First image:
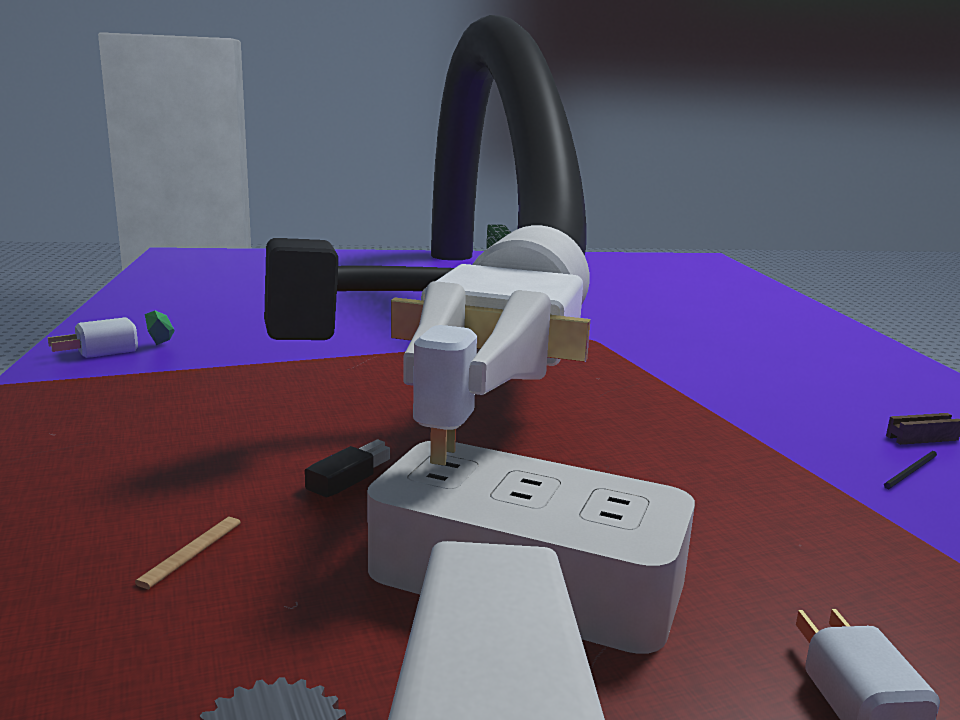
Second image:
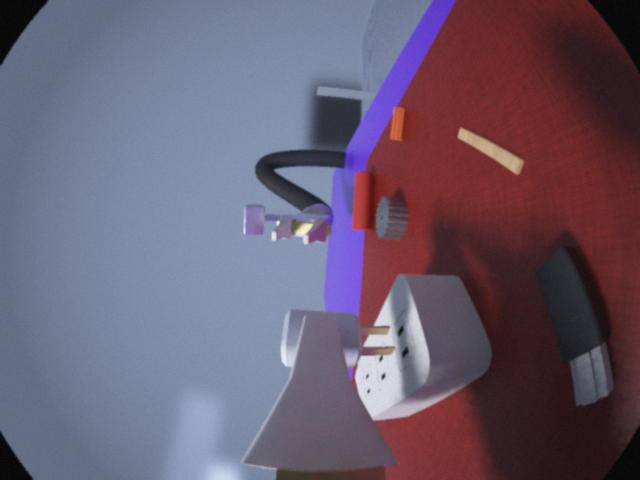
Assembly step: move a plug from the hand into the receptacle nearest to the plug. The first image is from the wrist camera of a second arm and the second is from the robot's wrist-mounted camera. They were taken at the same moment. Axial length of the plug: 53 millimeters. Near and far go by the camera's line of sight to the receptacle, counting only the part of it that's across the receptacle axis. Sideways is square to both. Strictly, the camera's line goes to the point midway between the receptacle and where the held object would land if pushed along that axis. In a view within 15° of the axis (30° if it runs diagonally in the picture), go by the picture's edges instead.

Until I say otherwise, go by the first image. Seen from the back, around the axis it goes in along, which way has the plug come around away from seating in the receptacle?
Counterclockwise
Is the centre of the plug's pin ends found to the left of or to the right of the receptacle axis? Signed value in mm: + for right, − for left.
-0.4
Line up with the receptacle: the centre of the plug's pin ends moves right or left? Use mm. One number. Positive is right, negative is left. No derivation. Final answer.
+0.4
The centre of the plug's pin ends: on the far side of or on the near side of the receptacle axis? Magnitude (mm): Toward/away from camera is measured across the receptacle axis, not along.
1.0 mm to the near side
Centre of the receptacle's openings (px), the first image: [443, 470]
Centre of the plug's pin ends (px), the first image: [442, 457]
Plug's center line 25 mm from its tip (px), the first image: [444, 401]
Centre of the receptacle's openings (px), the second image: [402, 341]
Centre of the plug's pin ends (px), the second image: [391, 340]
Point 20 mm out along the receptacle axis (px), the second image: [365, 342]
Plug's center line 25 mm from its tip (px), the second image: [342, 340]
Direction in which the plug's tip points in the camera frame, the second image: [1.00, 0.07, 0.03]
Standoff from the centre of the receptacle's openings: 6.3 mm
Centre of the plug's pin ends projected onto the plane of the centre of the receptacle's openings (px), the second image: [402, 339]
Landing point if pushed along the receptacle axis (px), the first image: [442, 471]
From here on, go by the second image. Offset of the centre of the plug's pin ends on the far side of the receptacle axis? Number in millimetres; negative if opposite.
+0.5
